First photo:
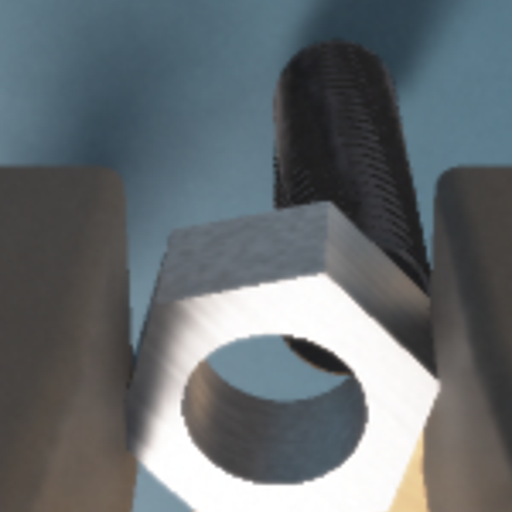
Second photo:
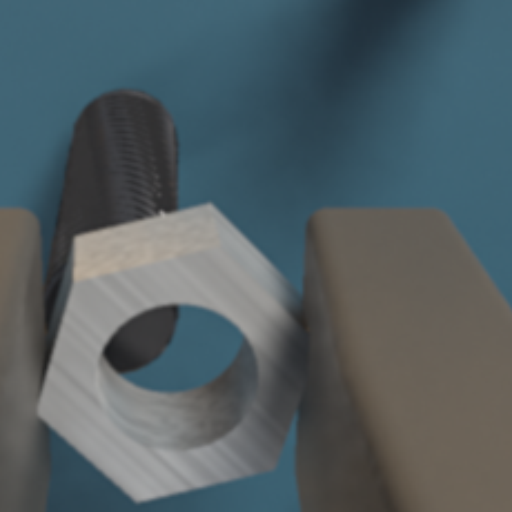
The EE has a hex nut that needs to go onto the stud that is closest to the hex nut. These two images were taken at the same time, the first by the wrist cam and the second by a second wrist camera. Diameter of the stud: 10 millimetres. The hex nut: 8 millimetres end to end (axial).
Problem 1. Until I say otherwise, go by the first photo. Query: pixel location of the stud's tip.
(354, 309)
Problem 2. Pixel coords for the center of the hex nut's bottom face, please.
(282, 329)
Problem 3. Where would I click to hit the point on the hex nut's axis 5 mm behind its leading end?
(278, 376)
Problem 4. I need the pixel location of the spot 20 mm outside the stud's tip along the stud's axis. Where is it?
(370, 497)
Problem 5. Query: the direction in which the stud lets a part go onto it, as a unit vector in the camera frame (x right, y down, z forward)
[0.00, -0.45, 0.89]
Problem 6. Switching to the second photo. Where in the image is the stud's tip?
(109, 317)
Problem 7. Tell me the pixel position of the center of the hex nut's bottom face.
(170, 325)
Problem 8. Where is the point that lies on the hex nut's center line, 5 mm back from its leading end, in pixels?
(174, 355)
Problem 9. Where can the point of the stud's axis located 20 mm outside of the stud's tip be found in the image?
(94, 475)
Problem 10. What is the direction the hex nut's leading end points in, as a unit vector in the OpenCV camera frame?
[-0.05, -0.39, 0.92]
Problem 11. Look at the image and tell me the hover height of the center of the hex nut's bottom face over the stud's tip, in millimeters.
1.9 mm
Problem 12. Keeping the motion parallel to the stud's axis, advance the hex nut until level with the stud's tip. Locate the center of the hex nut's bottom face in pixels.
(170, 313)
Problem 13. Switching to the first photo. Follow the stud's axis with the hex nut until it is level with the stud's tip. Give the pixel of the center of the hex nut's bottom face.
(282, 314)
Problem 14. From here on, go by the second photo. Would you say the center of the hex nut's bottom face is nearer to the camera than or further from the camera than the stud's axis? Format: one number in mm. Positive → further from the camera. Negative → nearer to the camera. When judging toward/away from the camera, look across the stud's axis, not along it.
-0.6
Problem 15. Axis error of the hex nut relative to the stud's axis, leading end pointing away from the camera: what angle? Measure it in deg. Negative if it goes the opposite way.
+4
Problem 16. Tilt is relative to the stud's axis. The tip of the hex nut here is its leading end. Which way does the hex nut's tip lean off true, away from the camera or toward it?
Away
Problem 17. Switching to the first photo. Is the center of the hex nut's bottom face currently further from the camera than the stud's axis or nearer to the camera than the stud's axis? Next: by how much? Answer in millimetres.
Further, 0.1 mm
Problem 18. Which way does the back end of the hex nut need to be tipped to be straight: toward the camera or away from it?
The back end needs to be tipped toward the camera.
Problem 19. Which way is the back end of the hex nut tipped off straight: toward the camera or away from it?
The back end is tipped away from the camera.
